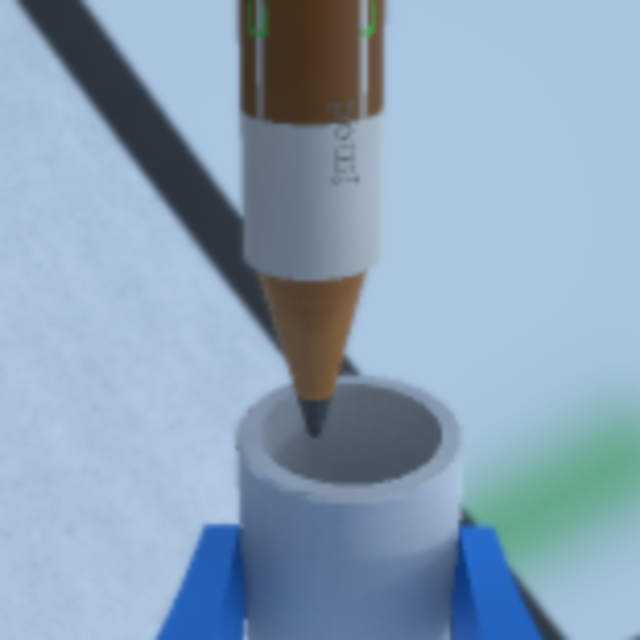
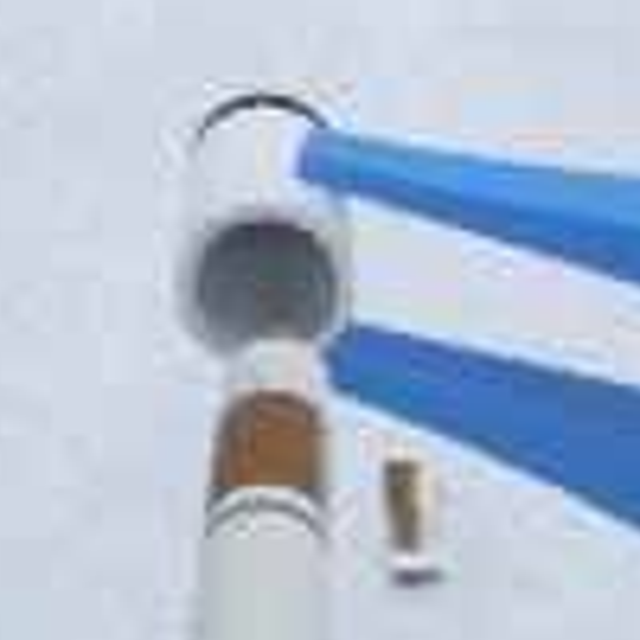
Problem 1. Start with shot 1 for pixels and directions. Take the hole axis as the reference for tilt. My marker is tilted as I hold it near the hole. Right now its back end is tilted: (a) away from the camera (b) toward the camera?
a

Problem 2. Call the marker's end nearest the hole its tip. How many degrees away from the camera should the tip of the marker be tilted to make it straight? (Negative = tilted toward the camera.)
2°

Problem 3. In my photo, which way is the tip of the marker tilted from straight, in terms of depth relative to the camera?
Toward the camera

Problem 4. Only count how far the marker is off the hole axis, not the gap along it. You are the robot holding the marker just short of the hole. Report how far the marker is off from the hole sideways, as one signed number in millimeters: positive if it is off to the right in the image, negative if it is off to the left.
-3.1 mm

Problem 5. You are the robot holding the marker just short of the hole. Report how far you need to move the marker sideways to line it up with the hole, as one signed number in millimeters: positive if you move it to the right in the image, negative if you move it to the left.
+3.1 mm

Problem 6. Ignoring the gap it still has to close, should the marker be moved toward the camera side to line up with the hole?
No
